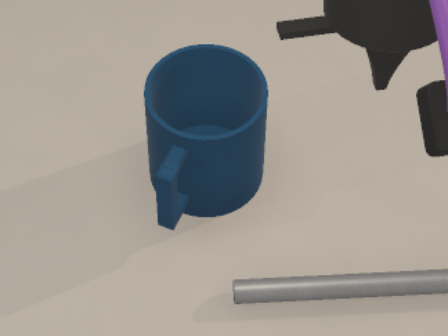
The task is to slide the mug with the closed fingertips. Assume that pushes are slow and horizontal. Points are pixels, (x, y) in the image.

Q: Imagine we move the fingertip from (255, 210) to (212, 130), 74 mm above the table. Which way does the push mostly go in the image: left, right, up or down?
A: up

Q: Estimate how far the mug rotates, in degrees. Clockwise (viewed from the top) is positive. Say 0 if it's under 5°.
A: 0
